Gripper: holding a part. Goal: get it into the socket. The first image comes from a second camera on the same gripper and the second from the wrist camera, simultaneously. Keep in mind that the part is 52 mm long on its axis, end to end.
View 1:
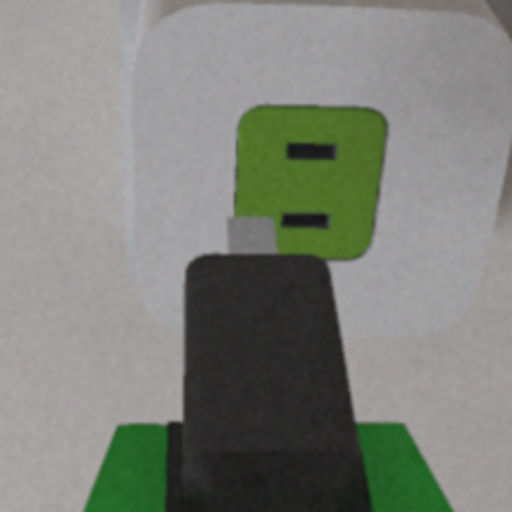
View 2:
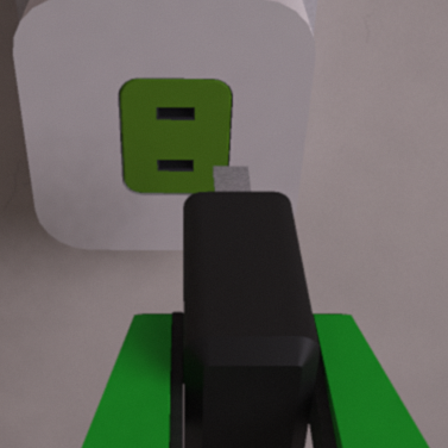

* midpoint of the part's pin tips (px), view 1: (248, 258)
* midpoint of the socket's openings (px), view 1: (308, 186)
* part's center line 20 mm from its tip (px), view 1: (254, 354)
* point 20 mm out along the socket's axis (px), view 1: (322, 263)
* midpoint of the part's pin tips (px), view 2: (229, 196)
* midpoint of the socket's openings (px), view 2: (175, 140)
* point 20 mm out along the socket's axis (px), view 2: (174, 197)
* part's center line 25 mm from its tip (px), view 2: (237, 287)
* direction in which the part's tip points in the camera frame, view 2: [-0.01, -0.61, 0.79]
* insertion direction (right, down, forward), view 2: [0.00, -0.61, 0.79]
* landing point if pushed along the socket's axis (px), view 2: (225, 141)
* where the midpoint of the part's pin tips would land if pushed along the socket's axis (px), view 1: (242, 184)

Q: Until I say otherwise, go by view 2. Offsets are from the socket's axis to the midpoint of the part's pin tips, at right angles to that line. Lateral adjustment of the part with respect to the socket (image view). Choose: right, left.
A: Left

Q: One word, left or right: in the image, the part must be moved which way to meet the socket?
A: left

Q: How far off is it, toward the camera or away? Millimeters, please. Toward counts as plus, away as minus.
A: -0.7 mm

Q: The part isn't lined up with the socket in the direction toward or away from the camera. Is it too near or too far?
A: Too far

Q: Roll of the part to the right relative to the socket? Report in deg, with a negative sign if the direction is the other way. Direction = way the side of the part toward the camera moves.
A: -1
